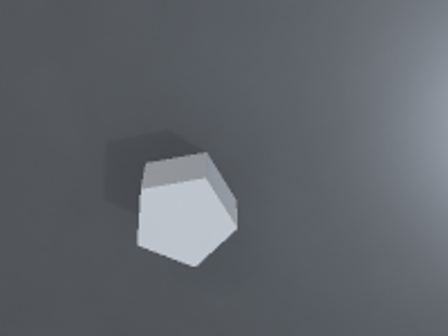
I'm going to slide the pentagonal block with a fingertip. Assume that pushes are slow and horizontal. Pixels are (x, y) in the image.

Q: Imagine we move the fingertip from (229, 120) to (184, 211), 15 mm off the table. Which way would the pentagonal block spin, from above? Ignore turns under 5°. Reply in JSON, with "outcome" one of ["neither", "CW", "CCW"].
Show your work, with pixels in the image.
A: In the image, it goes mostly down.
The center of mass is at (184, 208).
The push's line passes through the center of mass.
Pushing down, through the center of mass, slides it with almost no turn.
Answer: {"outcome": "neither"}
